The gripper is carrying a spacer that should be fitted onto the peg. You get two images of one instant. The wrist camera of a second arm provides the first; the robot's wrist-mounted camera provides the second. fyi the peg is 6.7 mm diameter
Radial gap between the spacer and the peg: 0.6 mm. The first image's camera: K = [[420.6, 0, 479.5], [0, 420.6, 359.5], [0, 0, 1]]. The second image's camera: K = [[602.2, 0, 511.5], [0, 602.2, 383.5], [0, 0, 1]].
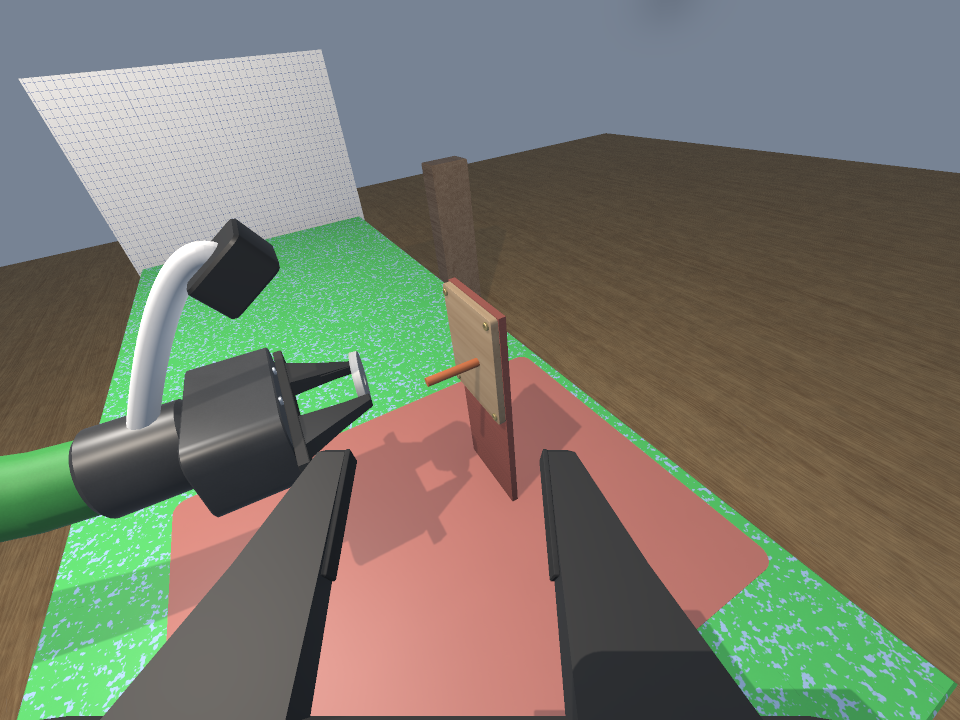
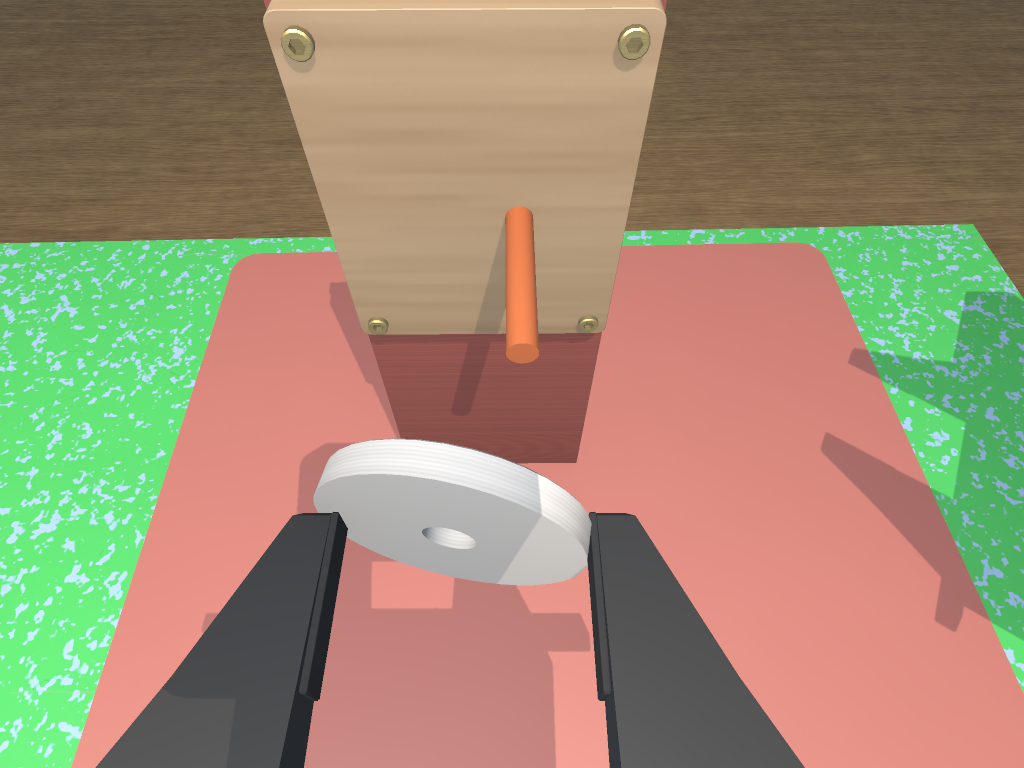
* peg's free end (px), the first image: (426, 382)
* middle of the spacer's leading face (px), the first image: (364, 379)
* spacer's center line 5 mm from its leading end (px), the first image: (356, 381)
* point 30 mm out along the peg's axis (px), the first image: (385, 398)
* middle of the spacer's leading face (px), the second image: (457, 505)
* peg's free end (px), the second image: (522, 353)
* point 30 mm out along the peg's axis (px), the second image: (526, 491)
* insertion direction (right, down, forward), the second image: [-0.01, -0.83, 0.56]
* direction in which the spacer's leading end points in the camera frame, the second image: [0.19, -0.82, 0.55]
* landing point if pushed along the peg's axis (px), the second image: (466, 307)
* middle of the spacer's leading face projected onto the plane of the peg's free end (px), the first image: (417, 359)

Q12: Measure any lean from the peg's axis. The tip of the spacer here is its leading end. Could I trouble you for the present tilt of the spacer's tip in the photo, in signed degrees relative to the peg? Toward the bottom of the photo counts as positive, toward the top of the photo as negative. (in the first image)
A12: +6.7°

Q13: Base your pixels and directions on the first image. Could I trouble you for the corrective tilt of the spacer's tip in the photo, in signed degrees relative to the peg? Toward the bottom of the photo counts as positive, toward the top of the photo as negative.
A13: -6.7°

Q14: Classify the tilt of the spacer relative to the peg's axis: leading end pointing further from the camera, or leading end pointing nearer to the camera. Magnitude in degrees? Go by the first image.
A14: nearer, 9.5°

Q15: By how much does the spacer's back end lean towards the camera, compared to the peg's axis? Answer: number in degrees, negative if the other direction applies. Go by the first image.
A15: -9.5

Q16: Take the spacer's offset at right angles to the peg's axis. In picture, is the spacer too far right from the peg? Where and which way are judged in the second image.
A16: No
